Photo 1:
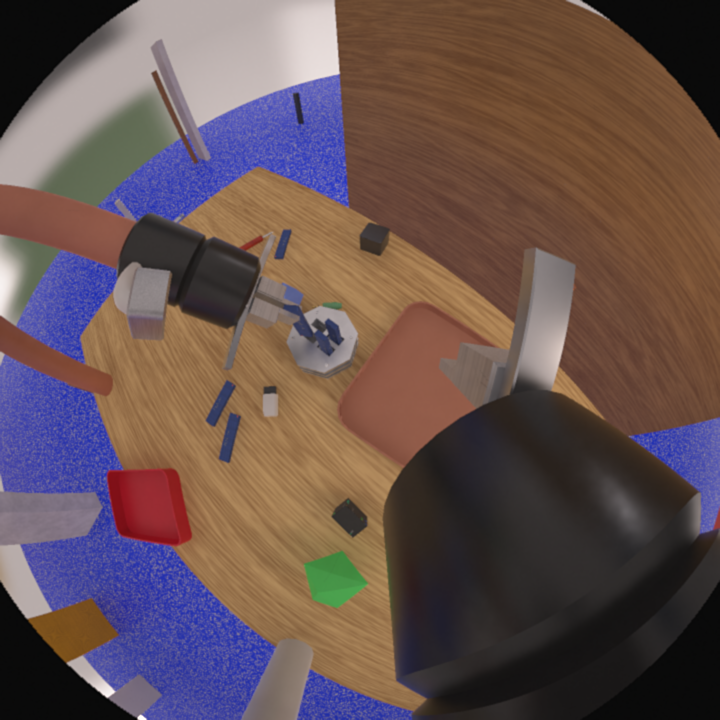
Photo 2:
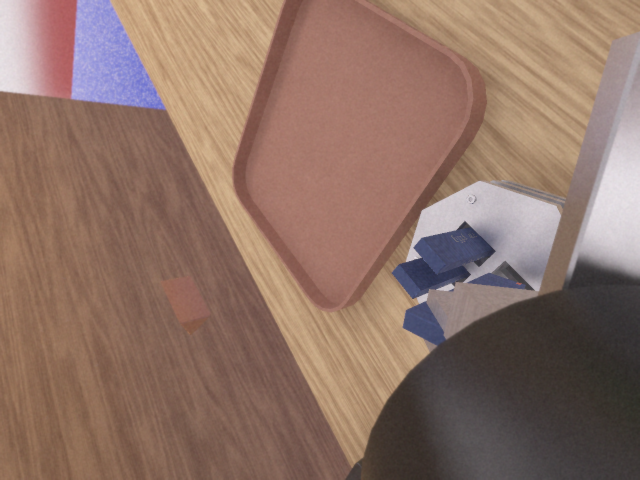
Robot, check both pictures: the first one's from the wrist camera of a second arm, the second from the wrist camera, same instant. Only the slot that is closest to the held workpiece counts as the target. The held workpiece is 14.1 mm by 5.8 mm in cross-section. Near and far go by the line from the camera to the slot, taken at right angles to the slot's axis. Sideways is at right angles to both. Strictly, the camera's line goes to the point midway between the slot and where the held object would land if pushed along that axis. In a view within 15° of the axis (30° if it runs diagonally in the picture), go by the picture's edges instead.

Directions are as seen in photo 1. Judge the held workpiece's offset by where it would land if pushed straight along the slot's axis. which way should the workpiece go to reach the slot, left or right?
right

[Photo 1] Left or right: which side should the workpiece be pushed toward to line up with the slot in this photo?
right

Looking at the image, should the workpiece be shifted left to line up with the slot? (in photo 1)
No

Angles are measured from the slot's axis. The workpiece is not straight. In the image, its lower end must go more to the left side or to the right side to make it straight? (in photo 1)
left

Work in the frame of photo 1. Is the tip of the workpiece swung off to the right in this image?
Yes.

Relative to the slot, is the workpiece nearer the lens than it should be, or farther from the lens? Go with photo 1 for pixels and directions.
Nearer

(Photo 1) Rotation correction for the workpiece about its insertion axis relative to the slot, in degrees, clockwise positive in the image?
+30

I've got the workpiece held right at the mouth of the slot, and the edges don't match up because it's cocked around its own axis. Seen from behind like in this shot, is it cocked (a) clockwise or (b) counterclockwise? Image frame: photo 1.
b
